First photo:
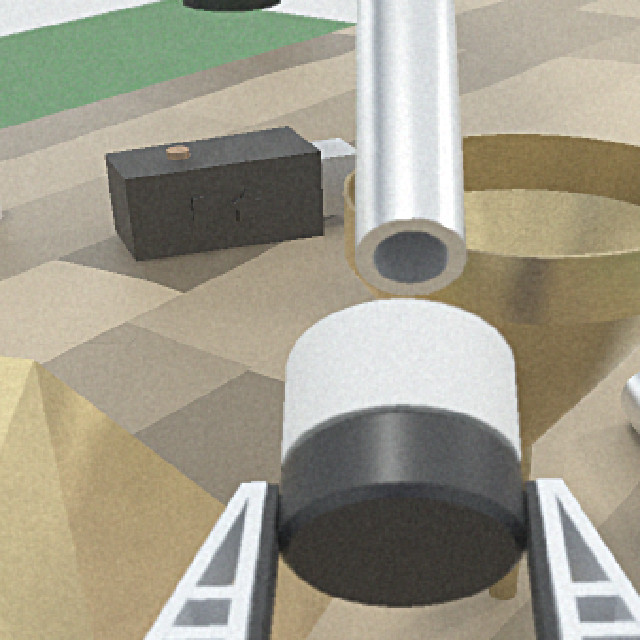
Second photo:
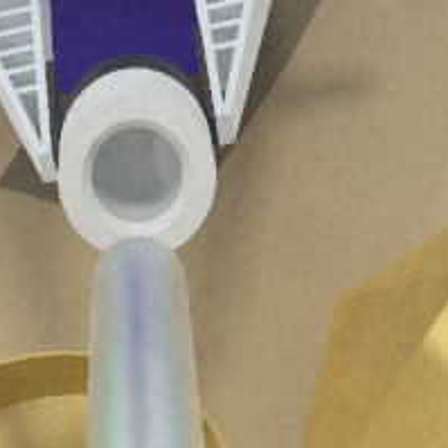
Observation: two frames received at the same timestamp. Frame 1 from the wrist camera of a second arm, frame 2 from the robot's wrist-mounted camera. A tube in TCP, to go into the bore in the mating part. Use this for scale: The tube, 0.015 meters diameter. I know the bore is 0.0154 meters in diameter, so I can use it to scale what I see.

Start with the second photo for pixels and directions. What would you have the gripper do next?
Move the tube 0.6 mm right and 7.5 mm toward the camera. Then guide it straight in.
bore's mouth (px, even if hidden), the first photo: (400, 376)
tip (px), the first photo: (411, 258)
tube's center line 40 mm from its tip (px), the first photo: (406, 50)
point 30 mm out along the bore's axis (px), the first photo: (398, 190)
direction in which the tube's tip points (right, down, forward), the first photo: [0.00, 0.90, -0.44]
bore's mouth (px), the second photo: (136, 179)
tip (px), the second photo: (138, 285)
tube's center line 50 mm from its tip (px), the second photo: (144, 428)
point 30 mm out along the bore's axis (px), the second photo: (140, 248)
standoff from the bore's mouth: 25.3 mm
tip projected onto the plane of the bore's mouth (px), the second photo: (135, 225)
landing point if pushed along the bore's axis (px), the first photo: (413, 413)
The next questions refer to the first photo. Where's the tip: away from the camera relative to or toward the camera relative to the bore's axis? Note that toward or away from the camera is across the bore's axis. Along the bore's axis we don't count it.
away
